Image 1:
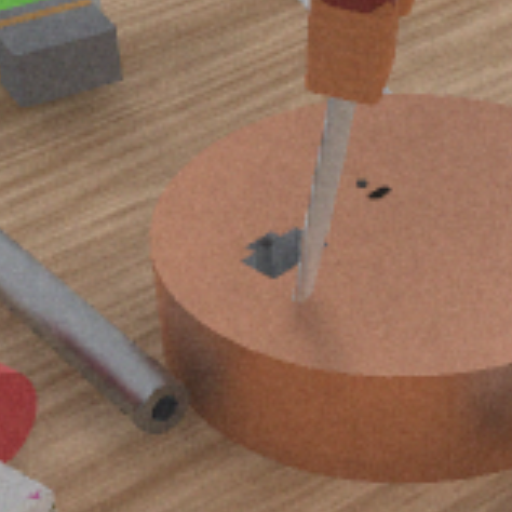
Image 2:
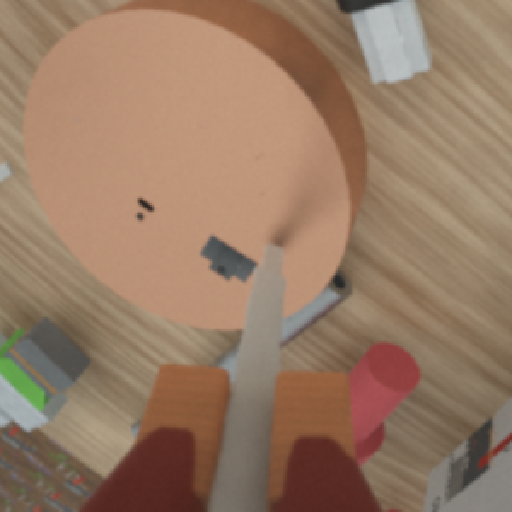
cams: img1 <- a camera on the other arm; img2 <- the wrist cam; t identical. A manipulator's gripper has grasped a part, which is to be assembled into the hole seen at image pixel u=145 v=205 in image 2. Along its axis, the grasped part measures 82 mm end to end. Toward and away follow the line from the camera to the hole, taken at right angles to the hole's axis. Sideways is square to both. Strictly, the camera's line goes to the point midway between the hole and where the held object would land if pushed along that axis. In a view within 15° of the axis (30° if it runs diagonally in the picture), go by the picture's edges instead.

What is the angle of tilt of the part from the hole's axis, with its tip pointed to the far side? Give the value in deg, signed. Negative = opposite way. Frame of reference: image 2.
19
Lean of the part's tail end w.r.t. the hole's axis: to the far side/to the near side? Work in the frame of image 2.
Near side
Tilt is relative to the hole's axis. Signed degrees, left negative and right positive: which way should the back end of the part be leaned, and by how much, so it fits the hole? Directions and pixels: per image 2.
-4°
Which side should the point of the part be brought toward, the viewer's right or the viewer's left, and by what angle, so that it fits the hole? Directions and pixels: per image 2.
The viewer's right, 4°
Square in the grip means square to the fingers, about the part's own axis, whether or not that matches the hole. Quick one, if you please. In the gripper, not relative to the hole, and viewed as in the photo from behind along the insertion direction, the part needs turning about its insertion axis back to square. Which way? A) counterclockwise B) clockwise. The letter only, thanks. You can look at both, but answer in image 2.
A
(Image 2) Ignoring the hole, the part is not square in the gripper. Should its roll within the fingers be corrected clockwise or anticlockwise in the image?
Anticlockwise
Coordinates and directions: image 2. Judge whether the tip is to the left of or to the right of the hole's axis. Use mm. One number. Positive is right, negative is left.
28.2
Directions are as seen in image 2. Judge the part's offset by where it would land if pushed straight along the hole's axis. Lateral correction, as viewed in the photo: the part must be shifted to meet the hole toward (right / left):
Left
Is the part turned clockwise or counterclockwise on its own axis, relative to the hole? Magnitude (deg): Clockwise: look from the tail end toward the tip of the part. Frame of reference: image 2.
Hard to tell from this view: somewhere between 3° clockwise and 28° counterclockwise. A closer look or another angle would help.
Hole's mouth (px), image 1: (379, 192)
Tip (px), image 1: (302, 294)
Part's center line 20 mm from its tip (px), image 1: (320, 207)
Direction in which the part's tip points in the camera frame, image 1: [-0.14, 0.56, 0.82]
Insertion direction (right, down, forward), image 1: [0.03, 0.79, 0.62]
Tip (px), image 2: (274, 249)
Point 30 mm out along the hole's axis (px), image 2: (74, 283)
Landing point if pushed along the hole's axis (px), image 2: (275, 246)
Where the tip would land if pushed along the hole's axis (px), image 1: (303, 298)
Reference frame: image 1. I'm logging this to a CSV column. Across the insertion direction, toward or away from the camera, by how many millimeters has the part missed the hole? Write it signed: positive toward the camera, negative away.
28.3
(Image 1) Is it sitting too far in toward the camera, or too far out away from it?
Too far in toward the camera
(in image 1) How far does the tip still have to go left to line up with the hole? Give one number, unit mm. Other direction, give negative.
-12.4
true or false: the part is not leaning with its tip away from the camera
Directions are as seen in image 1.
false
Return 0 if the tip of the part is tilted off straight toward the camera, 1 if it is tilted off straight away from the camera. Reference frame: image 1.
1
